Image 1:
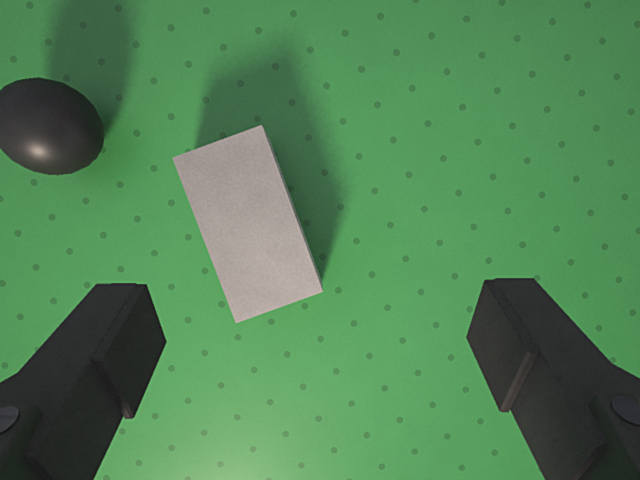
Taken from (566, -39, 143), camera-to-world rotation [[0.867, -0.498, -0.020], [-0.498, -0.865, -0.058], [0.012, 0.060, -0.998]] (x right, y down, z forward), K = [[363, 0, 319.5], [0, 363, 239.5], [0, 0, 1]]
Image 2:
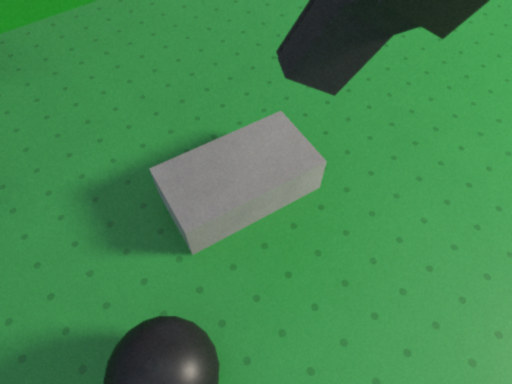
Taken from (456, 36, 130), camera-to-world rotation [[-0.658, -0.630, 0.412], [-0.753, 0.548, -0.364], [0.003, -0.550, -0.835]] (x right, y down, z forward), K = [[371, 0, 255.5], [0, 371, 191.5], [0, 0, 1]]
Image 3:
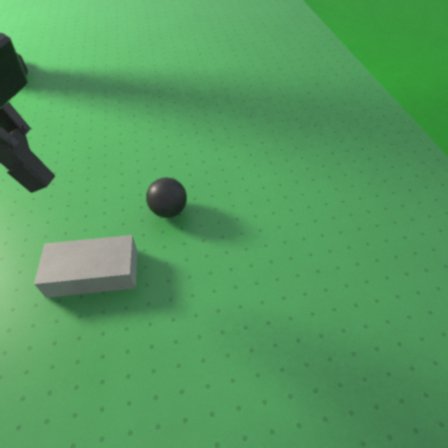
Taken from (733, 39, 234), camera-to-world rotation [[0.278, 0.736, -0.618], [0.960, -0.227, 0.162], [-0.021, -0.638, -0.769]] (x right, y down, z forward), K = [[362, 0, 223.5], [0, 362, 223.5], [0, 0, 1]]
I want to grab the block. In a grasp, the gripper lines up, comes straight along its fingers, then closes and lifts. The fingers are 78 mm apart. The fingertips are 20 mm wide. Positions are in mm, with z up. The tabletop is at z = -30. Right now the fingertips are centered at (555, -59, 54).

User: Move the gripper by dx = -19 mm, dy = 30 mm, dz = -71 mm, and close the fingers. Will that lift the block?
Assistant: Yes.

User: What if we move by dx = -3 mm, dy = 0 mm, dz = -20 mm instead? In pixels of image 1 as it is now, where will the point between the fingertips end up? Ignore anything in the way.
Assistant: (308, 298)

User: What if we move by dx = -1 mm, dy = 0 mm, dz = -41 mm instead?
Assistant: (313, 283)

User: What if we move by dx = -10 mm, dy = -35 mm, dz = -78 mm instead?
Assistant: (335, 343)

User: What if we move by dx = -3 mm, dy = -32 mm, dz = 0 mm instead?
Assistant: (370, 427)

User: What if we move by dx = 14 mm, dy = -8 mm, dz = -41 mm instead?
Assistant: (360, 280)

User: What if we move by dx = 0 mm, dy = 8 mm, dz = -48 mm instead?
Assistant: (305, 259)
